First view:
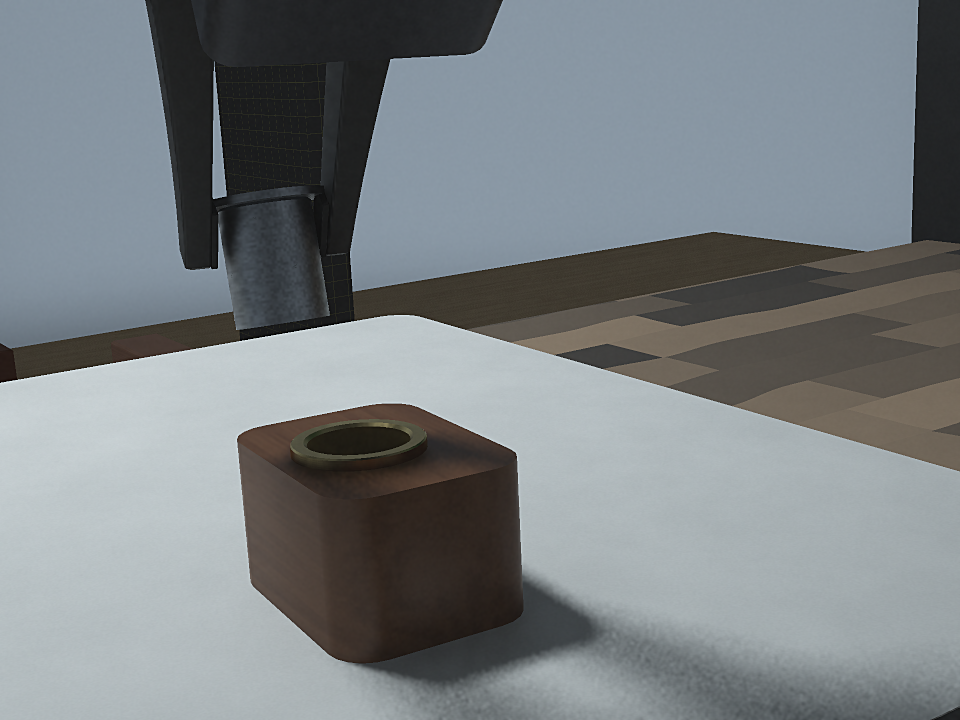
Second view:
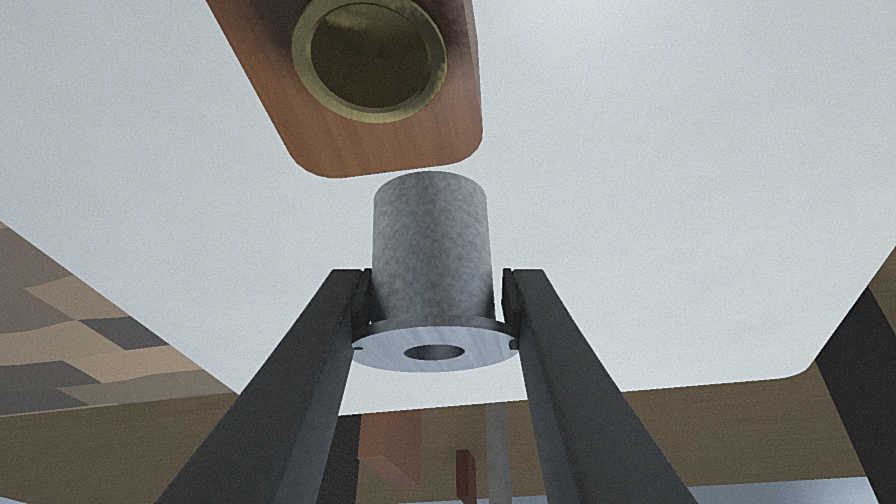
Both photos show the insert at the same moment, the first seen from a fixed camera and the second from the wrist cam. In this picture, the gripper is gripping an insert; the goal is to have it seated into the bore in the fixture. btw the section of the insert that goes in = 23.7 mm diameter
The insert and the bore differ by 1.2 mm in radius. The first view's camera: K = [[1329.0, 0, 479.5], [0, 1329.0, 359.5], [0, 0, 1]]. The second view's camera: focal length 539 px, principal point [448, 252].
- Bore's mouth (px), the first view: [358, 438]
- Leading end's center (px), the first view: [283, 322]
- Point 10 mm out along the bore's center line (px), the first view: [355, 399]
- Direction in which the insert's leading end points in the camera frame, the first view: [0.15, 0.99, 0.06]
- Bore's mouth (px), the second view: [369, 62]
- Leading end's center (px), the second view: [430, 202]
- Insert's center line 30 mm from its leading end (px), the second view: [434, 340]
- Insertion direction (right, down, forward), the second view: [0.00, -0.80, 0.60]
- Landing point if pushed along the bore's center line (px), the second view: [432, 114]
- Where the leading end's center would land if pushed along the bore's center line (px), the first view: [292, 431]

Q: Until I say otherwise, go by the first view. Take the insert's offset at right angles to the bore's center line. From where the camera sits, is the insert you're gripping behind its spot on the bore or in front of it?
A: Behind

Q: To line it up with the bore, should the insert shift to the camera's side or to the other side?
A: the camera's side

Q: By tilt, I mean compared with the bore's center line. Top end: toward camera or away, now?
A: away

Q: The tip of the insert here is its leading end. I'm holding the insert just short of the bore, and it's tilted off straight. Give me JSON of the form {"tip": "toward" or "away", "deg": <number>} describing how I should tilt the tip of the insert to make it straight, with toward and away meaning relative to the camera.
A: {"tip": "away", "deg": 11}

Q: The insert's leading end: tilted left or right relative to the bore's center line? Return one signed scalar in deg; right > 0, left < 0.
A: +5
